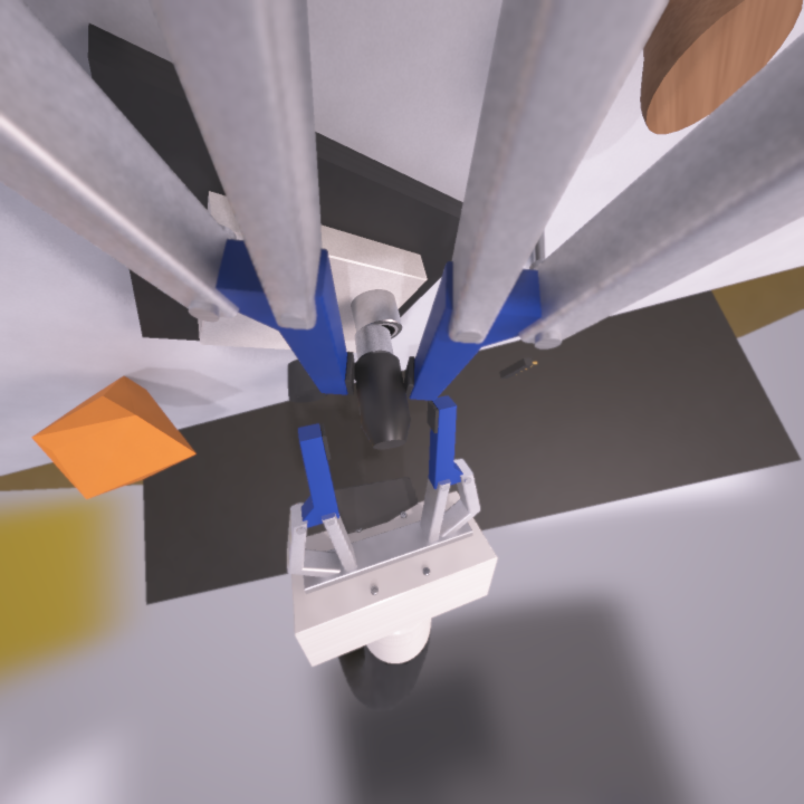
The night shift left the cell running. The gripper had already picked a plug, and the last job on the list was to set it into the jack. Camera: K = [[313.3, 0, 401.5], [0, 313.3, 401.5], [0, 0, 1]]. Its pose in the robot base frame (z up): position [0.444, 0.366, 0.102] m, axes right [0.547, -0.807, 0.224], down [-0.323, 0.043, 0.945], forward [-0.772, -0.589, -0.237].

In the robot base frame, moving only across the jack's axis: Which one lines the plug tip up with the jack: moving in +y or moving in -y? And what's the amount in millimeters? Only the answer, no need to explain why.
-y, 14.7 mm
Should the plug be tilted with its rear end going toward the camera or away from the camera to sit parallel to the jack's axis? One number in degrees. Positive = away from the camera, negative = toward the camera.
7
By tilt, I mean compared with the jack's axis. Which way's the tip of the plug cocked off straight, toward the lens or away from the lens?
Away
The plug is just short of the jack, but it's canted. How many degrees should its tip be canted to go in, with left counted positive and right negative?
+3°
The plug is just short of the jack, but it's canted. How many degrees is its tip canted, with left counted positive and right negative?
-3°
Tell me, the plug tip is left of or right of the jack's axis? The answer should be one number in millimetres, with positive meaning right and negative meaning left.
-3.2
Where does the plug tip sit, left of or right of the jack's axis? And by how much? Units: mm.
left, 3.2 mm
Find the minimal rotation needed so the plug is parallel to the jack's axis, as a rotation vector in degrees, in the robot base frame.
[7, -4, 0]
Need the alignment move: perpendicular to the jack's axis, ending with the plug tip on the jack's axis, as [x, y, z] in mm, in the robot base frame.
[-15.1, -14.7, 0.0]
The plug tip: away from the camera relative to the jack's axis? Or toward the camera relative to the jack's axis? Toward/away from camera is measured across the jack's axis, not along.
toward
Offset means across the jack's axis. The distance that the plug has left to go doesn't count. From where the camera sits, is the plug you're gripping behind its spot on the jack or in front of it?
In front
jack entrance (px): (380, 333)
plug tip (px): (371, 331)
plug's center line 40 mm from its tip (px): (388, 435)
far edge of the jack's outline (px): (381, 339)
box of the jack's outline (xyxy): [364, 324, 395, 340]
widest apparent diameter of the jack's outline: 31 px
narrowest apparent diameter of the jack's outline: 14 px
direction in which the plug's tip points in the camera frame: [-0.17, -0.92, 0.36]
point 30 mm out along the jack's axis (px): (395, 397)
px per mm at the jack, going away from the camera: 1.0
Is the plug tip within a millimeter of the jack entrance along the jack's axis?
no
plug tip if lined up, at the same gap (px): (384, 352)
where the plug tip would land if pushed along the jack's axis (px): (366, 309)
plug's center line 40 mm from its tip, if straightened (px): (395, 437)
